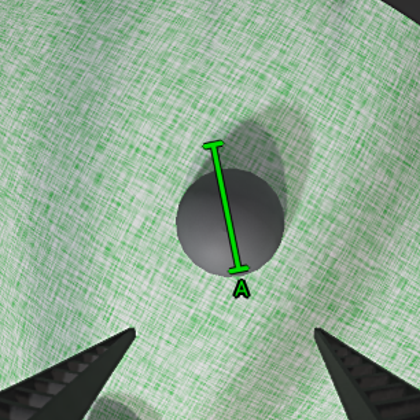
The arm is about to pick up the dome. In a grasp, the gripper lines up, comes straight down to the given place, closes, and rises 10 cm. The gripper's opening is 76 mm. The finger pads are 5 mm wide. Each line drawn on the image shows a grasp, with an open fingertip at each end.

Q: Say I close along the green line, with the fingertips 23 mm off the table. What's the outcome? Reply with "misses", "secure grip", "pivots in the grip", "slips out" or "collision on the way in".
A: collision on the way in
